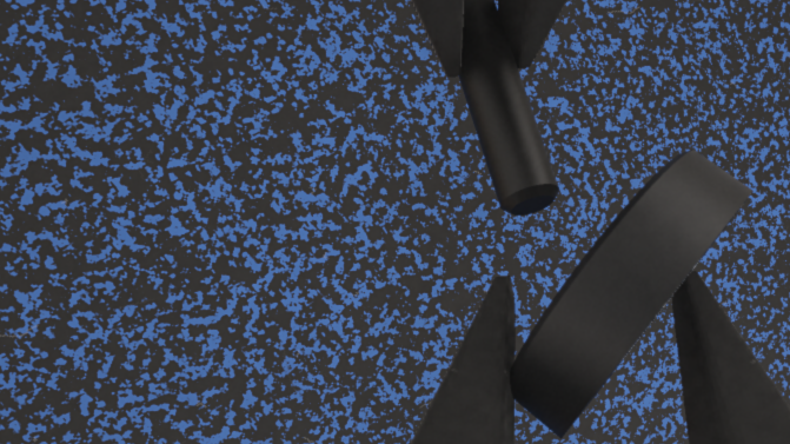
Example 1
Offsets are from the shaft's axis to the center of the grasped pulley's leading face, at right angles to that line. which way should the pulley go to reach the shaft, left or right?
left

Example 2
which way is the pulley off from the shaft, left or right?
right

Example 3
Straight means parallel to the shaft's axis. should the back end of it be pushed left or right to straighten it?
left

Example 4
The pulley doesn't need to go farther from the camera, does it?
No, it doesn't.

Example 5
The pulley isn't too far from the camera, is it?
Yes, it is.
